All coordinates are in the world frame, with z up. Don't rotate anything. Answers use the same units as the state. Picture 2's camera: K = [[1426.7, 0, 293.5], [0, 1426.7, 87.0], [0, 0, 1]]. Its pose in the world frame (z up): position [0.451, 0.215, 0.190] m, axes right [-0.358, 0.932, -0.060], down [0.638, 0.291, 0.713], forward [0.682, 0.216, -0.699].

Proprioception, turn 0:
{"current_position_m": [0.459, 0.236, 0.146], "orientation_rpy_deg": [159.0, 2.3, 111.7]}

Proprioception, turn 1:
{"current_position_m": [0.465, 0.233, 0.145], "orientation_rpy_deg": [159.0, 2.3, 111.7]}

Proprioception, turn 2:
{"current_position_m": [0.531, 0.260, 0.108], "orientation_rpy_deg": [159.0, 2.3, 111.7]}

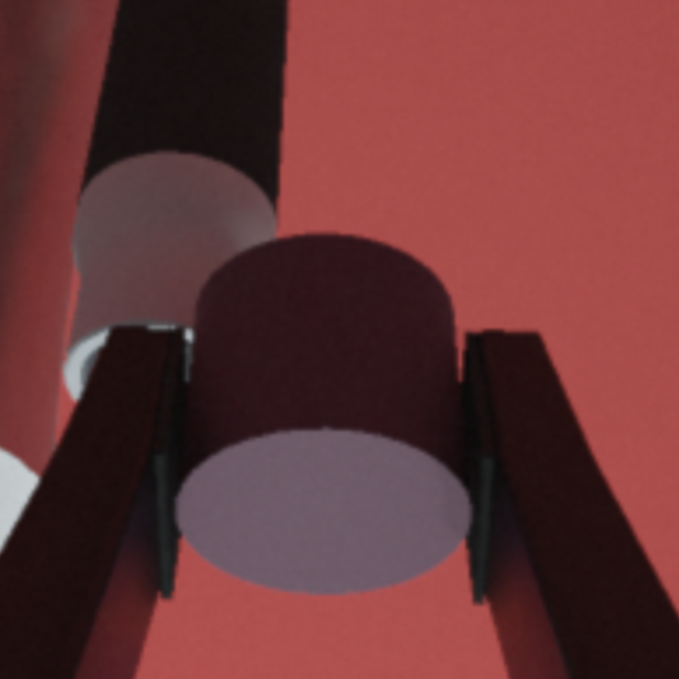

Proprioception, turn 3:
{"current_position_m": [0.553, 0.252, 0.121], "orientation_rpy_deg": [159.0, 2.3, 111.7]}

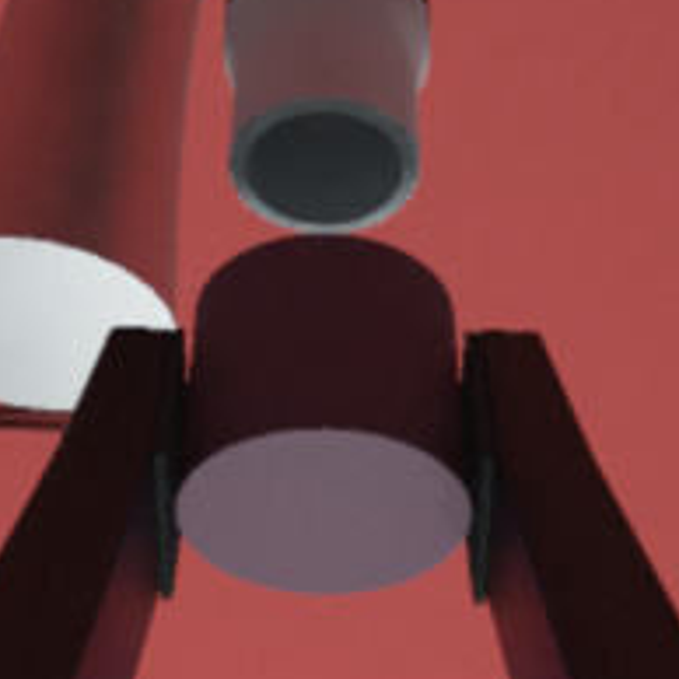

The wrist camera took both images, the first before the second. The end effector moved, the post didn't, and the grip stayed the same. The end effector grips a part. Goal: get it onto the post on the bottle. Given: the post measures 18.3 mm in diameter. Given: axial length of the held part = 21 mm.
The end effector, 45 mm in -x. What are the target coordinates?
[0.508, 0.252, 0.121]

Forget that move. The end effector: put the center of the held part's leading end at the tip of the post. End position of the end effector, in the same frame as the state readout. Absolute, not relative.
[0.547, 0.249, 0.109]

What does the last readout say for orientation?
[159.0, 2.3, 111.7]
